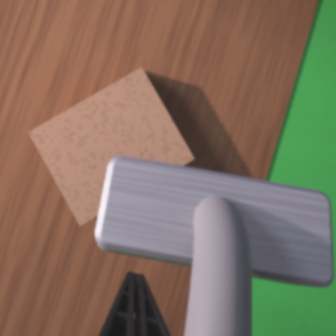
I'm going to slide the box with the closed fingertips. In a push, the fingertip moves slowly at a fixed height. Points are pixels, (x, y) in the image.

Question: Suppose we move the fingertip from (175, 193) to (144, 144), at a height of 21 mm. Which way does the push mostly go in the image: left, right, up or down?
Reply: up

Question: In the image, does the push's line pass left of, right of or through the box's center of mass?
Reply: Right of it

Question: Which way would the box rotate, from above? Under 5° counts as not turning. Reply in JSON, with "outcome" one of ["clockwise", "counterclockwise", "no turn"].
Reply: {"outcome": "counterclockwise"}
